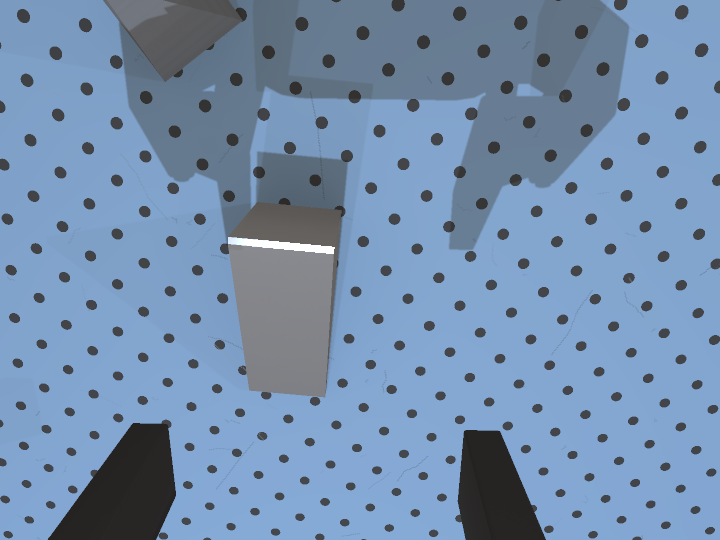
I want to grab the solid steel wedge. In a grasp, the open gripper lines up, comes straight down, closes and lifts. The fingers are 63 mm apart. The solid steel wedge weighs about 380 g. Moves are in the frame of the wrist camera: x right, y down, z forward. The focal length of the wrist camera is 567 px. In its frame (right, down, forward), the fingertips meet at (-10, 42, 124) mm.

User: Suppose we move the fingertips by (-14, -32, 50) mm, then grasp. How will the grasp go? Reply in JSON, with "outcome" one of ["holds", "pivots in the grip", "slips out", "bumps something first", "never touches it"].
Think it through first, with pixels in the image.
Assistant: Open fingertips: (181, 302) and (386, 306)
Their height above the table: 30 mm
Way in: clear.
The fingers overlap it by 6 mm from their tips.
Width at the pads: 29 mm
Once gripped, the pads press on it about 5° from head-on.
Weight: about 380 g
Center of mass: (289, 291), 7 mm horizontally from the middle of where it's gripped
The pads can hold that.
Answer: {"outcome": "holds"}

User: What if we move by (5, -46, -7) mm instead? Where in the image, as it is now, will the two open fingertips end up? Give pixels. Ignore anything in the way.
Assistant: (183, 251) and (488, 256)

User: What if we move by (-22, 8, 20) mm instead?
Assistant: (109, 465) and (358, 471)
